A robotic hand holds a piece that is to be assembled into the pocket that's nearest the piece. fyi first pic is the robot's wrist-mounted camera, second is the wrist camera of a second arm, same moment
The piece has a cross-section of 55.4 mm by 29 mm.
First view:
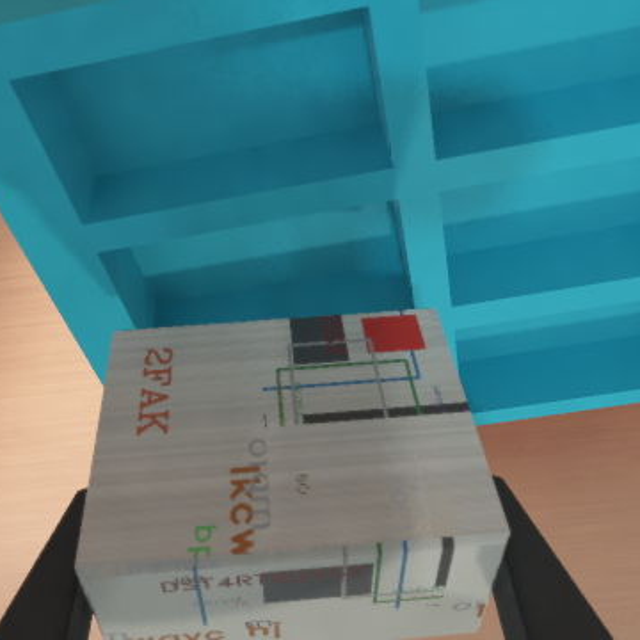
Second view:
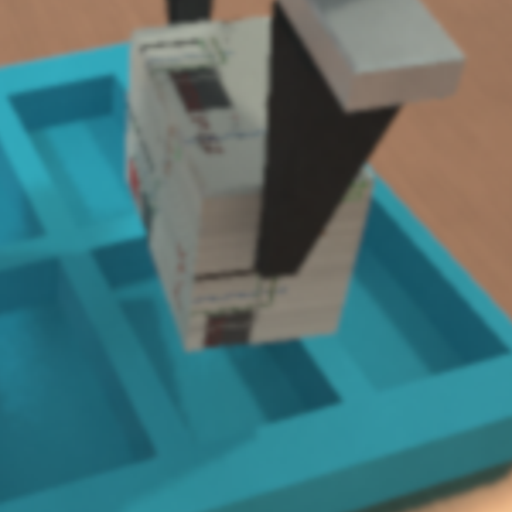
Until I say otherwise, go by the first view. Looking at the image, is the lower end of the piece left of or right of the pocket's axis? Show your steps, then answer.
Leading end at (277, 368), pocket at (263, 284)
Gap along the axis ≈ 19.0 mm
Pushed straight in, it lands at (274, 288)
Its miss has a component of 11.6 px right
Scale that way ≈ 4.85 px/mm
Offset = 11.6 / 4.85 = 2.4 mm
Answer: Right
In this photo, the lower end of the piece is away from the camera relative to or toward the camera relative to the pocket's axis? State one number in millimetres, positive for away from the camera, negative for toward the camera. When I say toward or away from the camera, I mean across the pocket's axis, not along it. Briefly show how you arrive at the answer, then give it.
The first view: leading end at (277, 368), pocket at (263, 284)
The second view: leading end at (220, 249), pocket at (206, 319)
Let g be the gap along the axis, d the offset away from the first view's camera, and s the offset to the right in the first view
s ≈ 2.4 mm
In the first view it looks 15.1 mm out along the axis: 0.75 g + 0.67 d - 0.01 s = 15.1
In the second view it looks 0.5 mm across the axis (right is positive): 0.94 d - 0.35 s = 0.5
Solving: g = 18.9 mm, d = 1.4 mm
Answer: +1.4
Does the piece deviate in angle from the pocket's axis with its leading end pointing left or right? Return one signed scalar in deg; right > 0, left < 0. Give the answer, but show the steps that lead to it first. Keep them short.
Leading end at (277, 368)
30 mm back along its center line: (291, 544)
If it were straight, that would be at (283, 546)
The difference has a component of 7.9 px right
At about 6.79 px/mm, that's 7.9 / 6.79 = 1.2 mm
Its tail end leans asin(1.2 / 30) = 2° that way, so its leading end points left
Answer: -2
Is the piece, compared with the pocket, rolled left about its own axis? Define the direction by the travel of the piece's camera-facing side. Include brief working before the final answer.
Across its leading end, its midline runs from (131, 379) to (421, 357)
Matched to the pocket, that would run from (137, 395) to (421, 340)
So it's rolled about 11° right
Answer: No
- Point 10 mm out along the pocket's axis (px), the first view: (263, 323)
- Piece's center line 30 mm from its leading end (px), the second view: (235, 130)
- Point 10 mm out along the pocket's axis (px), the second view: (211, 288)
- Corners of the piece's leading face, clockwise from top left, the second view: (130, 179), (245, 167), (328, 333), (189, 350)
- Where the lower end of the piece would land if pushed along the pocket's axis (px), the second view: (210, 311)
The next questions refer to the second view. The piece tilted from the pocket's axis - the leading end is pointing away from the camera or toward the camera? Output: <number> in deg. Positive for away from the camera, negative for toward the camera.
-2
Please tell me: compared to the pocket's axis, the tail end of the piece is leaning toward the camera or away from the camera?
Away
